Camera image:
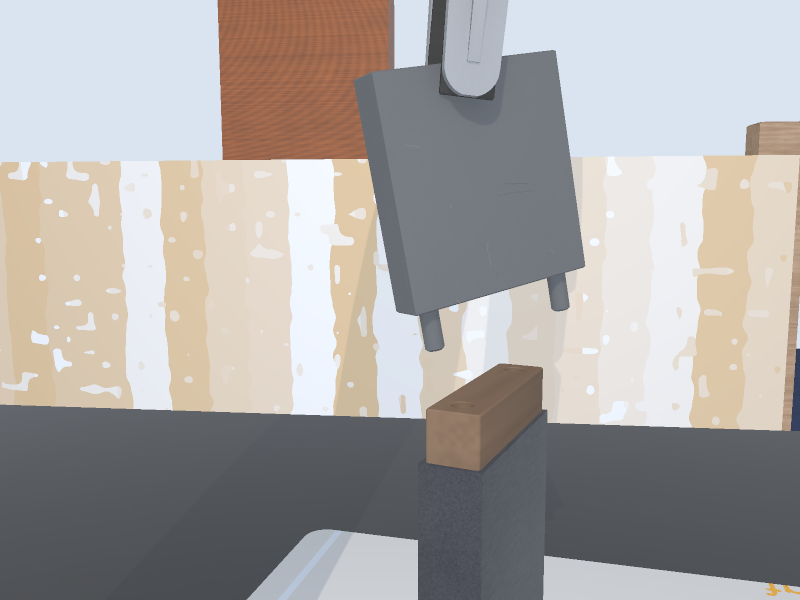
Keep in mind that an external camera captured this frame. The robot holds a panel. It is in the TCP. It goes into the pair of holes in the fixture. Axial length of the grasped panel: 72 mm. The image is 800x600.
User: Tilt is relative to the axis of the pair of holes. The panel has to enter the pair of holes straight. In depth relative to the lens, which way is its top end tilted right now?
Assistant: Toward the lens
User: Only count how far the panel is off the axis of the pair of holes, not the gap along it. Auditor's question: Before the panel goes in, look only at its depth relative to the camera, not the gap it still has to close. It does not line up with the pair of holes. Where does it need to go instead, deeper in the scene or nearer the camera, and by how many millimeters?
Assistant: Nearer the camera, 7.8 mm
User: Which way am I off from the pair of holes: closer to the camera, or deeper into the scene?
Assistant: Deeper into the scene.
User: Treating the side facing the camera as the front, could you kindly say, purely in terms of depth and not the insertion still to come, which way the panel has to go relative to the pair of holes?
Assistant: Toward the front
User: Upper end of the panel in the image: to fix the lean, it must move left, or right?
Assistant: right
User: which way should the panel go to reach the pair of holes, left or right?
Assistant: left
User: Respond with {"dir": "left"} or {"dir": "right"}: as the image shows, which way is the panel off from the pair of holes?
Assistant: {"dir": "right"}
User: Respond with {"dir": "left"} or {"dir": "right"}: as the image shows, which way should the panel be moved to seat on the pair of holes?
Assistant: {"dir": "left"}
